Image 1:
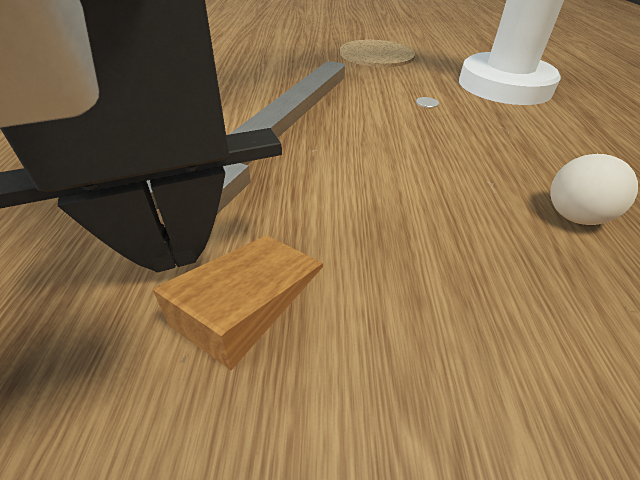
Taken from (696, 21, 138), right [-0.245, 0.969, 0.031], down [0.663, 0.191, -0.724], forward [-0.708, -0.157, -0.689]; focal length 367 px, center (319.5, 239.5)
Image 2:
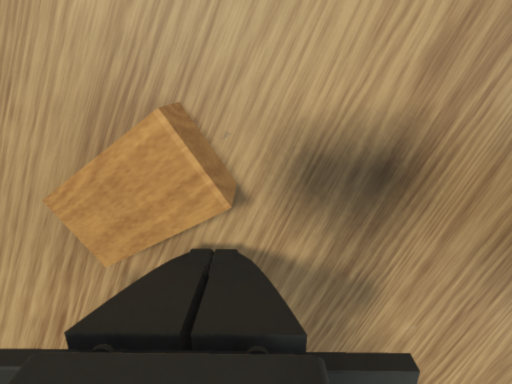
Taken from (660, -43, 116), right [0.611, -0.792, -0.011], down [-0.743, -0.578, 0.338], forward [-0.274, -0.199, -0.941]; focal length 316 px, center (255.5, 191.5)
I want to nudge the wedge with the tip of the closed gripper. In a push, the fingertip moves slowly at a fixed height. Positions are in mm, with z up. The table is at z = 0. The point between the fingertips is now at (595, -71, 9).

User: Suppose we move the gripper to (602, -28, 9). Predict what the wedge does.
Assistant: It slides, and turns clockwise by about 30° (seen from above).

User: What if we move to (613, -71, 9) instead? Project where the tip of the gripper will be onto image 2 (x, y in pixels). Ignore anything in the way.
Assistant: (242, 230)

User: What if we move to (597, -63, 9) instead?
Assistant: (199, 248)
